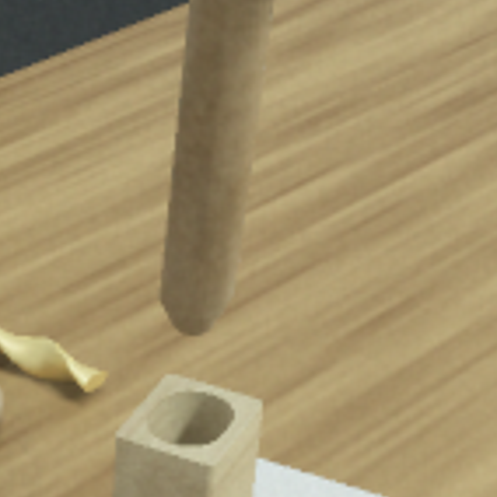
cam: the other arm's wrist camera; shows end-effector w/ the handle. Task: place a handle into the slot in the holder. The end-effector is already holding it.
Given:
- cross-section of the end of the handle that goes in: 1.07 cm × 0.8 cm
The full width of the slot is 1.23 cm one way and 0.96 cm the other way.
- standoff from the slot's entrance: 11 mm
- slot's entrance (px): (190, 418)
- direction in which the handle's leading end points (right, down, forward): [-0.06, 0.69, 0.72]
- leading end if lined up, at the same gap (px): (197, 338)
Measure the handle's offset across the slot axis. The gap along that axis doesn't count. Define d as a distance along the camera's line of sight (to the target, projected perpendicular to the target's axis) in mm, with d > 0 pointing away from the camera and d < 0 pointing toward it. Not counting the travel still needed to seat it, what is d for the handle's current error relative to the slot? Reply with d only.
4
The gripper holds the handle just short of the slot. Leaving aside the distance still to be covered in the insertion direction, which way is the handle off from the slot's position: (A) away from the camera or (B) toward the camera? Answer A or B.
A
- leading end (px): (194, 319)
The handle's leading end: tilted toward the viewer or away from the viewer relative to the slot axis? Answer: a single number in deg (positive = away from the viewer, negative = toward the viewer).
7
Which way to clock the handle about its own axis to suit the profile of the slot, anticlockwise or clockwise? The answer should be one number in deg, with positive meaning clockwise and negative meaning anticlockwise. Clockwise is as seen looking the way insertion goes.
6
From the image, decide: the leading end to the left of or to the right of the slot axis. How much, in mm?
left, 1 mm
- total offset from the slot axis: 4 mm
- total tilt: 7 degrees
